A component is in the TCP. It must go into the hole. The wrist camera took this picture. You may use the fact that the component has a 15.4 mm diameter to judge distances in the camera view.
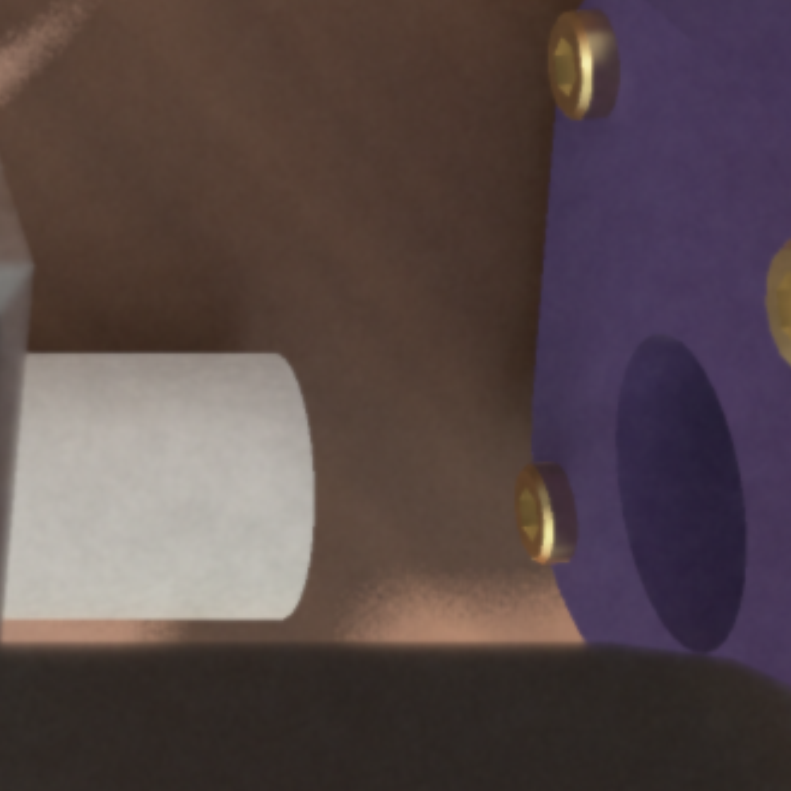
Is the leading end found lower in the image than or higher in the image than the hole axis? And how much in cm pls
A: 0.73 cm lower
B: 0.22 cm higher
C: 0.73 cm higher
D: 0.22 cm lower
B

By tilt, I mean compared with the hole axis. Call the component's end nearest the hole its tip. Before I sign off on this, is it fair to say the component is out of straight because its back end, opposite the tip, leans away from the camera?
No

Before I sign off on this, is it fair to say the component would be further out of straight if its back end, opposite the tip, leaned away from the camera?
No

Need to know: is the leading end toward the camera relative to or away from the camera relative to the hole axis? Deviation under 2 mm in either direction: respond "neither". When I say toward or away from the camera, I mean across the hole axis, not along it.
away

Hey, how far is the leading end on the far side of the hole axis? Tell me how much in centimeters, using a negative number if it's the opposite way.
1.63

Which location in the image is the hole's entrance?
(676, 492)

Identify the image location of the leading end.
(275, 485)

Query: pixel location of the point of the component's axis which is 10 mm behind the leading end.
(104, 485)

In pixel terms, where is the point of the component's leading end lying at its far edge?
(241, 488)

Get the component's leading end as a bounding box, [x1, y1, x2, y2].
[241, 354, 313, 618]

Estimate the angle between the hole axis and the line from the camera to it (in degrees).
69 deg

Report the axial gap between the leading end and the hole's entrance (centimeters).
1.65 cm

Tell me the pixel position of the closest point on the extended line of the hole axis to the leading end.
(347, 519)

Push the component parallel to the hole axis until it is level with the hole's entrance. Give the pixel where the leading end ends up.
(563, 460)

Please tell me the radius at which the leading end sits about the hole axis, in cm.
1.65 cm
